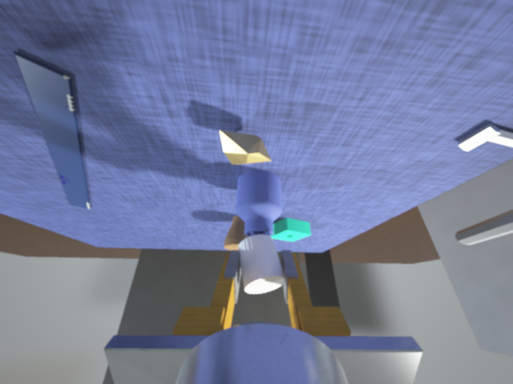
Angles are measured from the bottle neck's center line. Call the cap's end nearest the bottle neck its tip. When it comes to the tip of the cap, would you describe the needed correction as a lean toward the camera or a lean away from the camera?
Toward

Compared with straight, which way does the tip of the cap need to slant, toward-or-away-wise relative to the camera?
Toward the camera

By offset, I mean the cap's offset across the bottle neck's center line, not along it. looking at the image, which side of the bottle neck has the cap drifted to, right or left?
left

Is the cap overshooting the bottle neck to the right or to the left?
left

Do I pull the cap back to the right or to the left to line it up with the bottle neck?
right

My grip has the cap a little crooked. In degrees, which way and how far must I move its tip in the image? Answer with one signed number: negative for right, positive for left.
-12°
